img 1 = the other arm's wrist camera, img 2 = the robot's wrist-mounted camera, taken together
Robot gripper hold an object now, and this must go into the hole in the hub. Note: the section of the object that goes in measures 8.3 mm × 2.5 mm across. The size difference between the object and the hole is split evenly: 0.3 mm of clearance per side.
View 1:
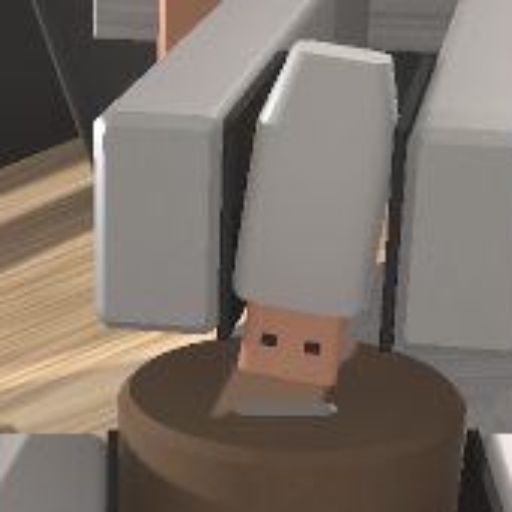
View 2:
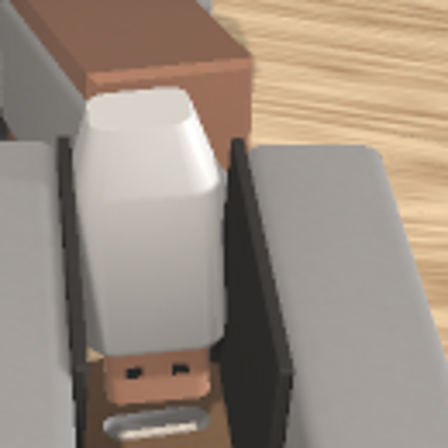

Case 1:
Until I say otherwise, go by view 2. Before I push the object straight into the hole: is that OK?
No. Tilt the object's back end 7° to the right and 2° further from the camera, pivoting on its tip. Roll it 12° anticlockwise, as seen from its back end. Then push it straight in.
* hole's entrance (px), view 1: (283,408)
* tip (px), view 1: (286,376)
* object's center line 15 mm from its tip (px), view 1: (316,202)
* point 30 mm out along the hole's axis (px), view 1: (299,46)
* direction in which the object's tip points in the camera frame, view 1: [-0.12, 0.88, 0.45]
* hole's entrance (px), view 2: (157,423)
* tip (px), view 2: (158,393)
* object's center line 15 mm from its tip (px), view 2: (147,241)
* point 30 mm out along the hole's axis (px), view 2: (184,101)
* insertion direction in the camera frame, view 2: [-0.01, 0.83, 0.56]
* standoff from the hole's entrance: 2.9 mm
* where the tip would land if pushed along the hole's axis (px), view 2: (155,422)
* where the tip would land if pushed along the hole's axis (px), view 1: (284,409)
